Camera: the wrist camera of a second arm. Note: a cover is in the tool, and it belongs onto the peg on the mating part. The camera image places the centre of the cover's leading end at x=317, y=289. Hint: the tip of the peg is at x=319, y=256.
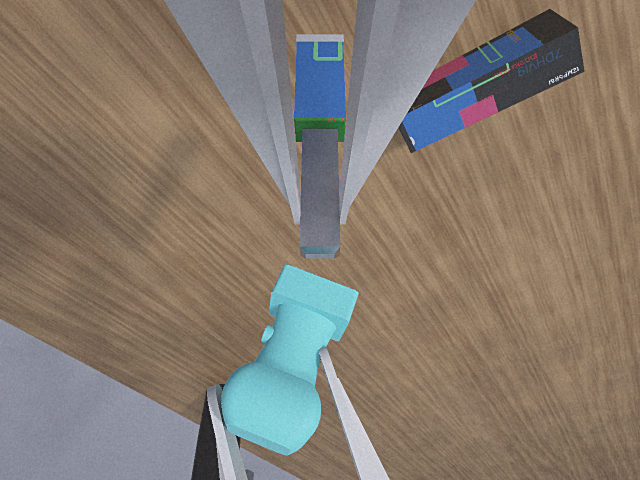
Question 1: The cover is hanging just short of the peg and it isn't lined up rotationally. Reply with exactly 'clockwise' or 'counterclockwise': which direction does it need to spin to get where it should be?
counterclockwise
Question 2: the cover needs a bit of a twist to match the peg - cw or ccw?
ccw
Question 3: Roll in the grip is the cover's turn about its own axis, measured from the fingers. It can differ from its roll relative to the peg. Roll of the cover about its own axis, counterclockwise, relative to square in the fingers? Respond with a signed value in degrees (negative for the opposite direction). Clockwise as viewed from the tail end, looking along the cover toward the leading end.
-15
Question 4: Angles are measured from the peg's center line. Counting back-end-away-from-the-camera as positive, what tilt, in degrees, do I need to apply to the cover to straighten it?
10 degrees
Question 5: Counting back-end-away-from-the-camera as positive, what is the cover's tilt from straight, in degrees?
-10 degrees
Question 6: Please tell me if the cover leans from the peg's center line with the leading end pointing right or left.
right
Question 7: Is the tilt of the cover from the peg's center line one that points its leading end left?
no
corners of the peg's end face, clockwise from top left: x=305, y=254, x=334, y=254, x=334, y=258, x=305, y=258
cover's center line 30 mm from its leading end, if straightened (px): x=317, y=408
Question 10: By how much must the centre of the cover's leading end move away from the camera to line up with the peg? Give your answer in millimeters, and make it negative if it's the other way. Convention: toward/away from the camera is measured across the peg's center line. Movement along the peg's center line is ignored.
19
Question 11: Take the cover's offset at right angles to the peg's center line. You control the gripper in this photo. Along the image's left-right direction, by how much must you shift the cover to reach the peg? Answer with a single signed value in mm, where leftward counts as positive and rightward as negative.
-1 mm
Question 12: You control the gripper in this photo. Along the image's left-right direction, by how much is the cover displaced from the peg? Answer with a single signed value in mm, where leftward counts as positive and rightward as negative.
+1 mm
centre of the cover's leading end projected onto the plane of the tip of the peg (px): x=318, y=230
